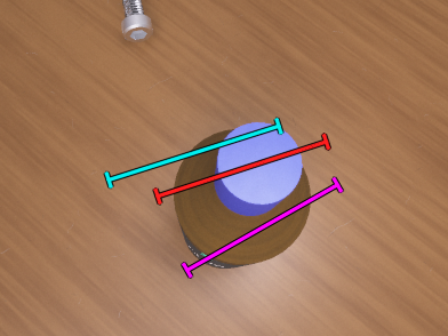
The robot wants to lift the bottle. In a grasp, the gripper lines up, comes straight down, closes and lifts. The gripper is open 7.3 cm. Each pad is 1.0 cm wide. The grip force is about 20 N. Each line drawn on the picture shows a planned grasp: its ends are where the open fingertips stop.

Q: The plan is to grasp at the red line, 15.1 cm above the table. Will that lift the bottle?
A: Yes.
